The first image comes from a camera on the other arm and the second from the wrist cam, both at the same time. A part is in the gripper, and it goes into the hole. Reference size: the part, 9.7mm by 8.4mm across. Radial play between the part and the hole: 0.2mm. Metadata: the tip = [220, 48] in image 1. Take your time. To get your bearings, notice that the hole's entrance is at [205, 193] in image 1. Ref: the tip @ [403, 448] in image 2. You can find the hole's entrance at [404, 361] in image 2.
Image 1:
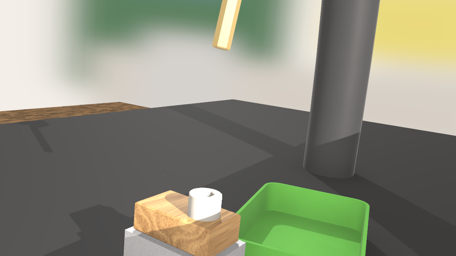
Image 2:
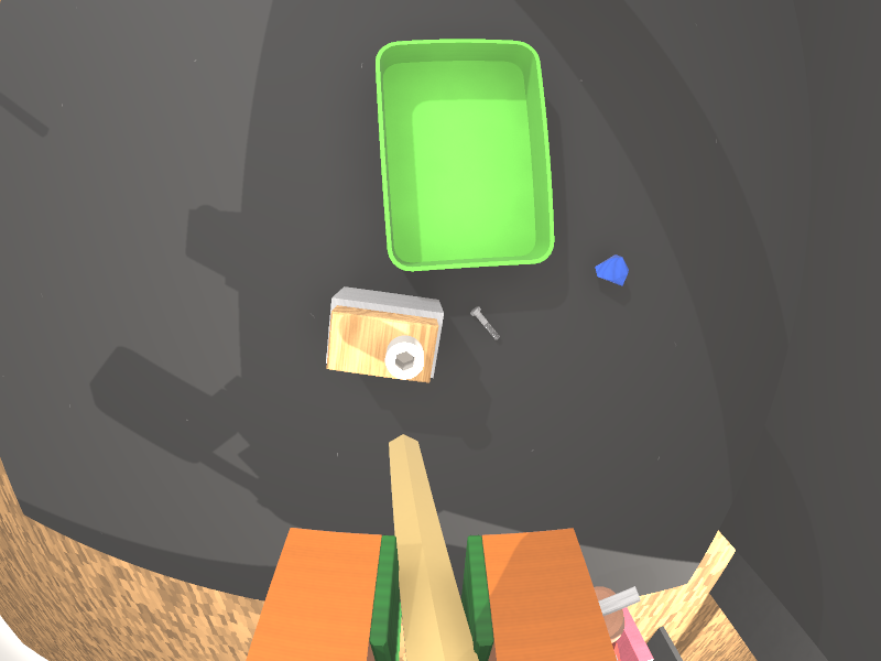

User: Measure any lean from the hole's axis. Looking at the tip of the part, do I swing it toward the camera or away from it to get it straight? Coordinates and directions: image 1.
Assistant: Away

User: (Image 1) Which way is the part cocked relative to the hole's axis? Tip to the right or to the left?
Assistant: left

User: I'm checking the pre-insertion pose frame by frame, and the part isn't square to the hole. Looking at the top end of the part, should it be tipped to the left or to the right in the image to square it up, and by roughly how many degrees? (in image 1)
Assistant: To the left, about 8°

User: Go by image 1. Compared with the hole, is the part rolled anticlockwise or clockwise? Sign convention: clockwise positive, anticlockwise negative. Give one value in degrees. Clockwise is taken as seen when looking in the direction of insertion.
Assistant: -9

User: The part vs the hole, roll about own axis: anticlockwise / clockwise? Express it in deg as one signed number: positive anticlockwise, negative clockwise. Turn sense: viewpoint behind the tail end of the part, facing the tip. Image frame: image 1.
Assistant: 9
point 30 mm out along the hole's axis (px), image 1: [210, 141]
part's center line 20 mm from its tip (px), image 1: [229, 10]
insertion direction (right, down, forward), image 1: [-0.10, 0.98, 0.19]
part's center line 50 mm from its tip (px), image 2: [420, 552]
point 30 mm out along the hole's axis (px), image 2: [403, 385]
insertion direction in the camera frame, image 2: [-0.05, -0.25, 0.97]
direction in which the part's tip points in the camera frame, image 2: [-0.13, -0.09, 0.99]
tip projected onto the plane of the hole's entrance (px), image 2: [406, 360]
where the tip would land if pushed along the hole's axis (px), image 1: [207, 193]
